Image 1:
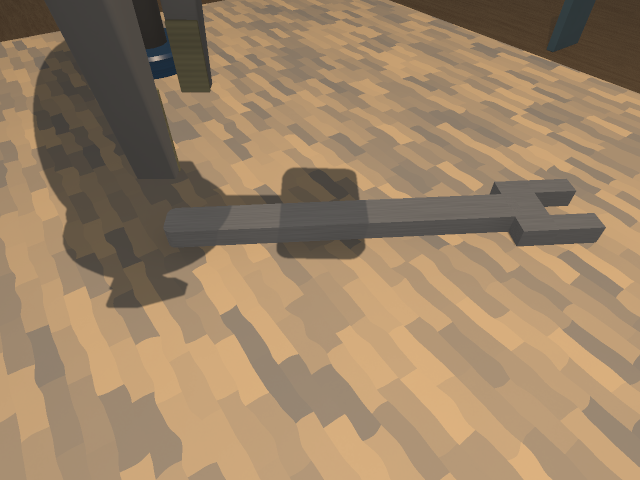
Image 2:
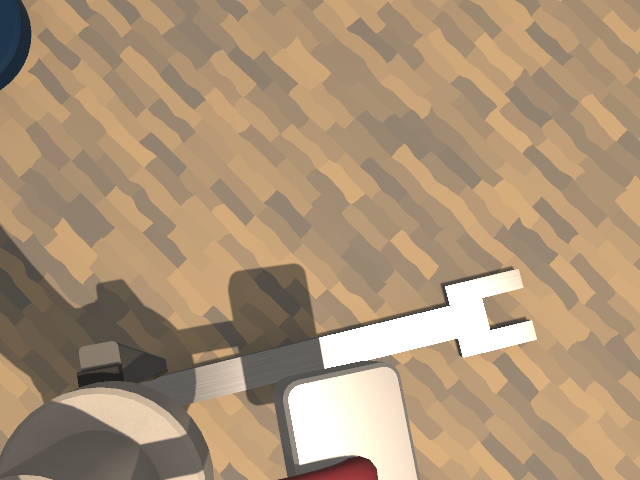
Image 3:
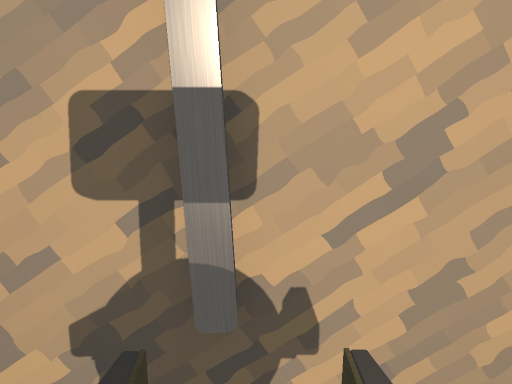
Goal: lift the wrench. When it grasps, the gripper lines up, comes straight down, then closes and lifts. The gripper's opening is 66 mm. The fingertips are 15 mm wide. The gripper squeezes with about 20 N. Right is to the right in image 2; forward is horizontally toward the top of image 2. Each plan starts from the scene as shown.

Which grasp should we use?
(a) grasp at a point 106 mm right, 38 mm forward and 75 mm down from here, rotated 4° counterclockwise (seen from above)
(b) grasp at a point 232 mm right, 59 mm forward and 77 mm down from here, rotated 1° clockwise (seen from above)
(a)

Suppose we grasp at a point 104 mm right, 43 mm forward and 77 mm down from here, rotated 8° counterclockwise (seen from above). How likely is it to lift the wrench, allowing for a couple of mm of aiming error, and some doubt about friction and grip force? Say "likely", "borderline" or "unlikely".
likely

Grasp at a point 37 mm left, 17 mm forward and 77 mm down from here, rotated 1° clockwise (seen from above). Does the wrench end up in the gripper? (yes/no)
no

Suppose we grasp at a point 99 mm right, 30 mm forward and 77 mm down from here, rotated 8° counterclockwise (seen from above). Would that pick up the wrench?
Yes

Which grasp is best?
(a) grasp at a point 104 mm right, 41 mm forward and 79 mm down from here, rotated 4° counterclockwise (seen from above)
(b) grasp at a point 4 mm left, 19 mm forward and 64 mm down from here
(a)

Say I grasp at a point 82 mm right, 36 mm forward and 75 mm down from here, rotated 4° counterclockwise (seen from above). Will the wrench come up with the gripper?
Yes.

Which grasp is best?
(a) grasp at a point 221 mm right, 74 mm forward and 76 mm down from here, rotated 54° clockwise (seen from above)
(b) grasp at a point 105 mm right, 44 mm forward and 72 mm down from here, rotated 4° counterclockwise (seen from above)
(b)
